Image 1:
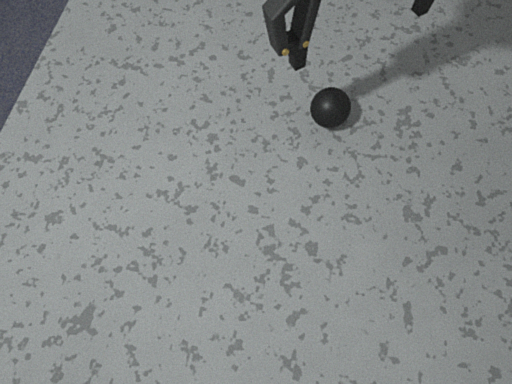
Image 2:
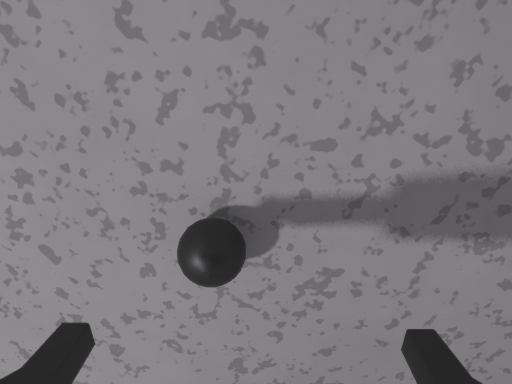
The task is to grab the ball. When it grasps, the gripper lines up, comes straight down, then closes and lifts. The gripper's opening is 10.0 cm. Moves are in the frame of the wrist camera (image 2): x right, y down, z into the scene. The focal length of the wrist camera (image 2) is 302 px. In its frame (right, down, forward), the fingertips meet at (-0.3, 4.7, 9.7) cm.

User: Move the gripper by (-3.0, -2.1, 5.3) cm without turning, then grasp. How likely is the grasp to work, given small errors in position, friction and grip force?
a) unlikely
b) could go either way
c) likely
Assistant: b
